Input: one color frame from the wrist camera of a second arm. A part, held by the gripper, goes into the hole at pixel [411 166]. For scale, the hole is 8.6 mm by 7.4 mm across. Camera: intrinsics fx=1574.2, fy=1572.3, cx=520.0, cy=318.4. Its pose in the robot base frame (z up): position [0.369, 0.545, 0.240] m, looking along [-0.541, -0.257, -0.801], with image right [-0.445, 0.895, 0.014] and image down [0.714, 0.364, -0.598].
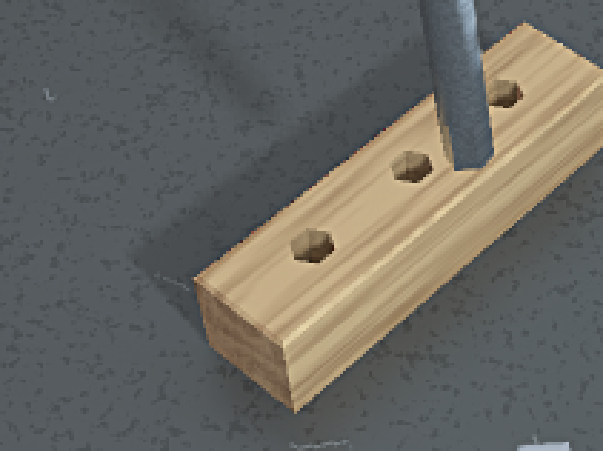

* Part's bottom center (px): (469, 157)
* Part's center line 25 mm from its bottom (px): (451, 35)
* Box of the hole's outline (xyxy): [389, 151, 432, 182]
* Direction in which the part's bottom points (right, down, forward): [0.09, 0.66, 0.75]
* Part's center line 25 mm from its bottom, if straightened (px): (467, 43)
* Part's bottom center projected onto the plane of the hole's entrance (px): (471, 274)
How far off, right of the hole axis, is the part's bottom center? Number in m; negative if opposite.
0.0102
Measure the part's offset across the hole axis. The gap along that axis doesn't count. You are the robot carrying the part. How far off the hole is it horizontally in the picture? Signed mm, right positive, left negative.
+10.2 mm
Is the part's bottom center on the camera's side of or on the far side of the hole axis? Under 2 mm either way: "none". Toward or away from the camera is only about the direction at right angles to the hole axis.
Camera's side
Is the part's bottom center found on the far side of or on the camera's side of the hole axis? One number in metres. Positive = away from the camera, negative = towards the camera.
-0.0262
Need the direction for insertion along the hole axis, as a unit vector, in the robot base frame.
[0.00, 0.00, -1.00]
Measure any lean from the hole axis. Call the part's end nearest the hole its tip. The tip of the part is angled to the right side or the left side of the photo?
It is angled to the right side.
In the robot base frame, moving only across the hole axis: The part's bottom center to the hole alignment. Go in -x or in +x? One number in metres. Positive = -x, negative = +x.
0.0176
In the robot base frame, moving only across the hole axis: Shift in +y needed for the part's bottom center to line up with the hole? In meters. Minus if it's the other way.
-0.0220
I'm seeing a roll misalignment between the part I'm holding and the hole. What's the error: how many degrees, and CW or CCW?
7.9° CCW
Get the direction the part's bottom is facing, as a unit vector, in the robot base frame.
[0.02, 0.12, -0.99]
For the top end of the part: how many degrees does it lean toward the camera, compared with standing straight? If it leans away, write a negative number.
-4.7°
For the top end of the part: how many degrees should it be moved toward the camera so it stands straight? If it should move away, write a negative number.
+4.7°
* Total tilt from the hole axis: 7.2°
